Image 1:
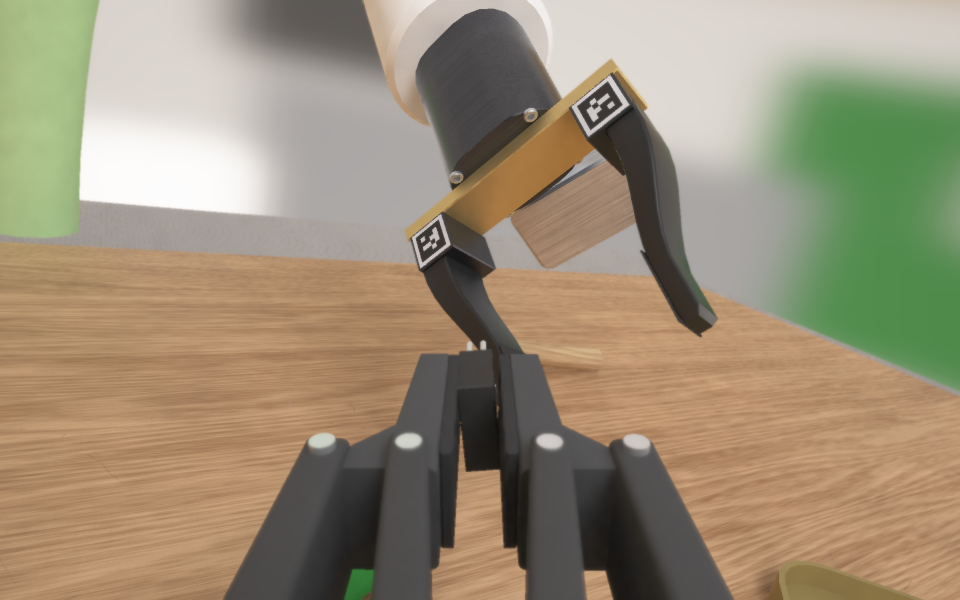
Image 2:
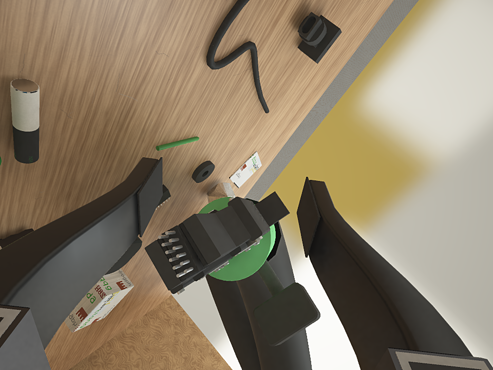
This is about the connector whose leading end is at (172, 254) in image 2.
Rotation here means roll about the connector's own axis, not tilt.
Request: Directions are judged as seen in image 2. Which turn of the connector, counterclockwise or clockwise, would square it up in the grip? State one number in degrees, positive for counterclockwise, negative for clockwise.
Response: +5

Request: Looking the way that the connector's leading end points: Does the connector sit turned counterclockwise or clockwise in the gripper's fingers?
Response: counterclockwise

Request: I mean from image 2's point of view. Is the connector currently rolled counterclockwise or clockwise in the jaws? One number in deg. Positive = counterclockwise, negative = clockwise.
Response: -5
